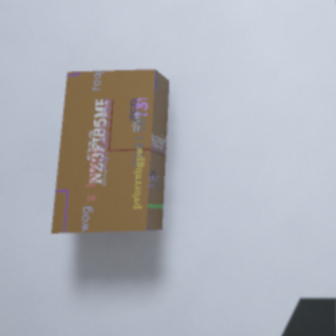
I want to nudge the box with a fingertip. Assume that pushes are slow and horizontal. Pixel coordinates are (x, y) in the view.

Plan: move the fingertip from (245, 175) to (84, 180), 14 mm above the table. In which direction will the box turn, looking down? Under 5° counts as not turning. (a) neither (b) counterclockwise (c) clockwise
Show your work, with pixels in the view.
In the view, it goes mostly left.
The center of mass is at (114, 151).
The push's line passes below the center of mass.
Pushing left, below the center of mass, turns it clockwise.
Answer: c
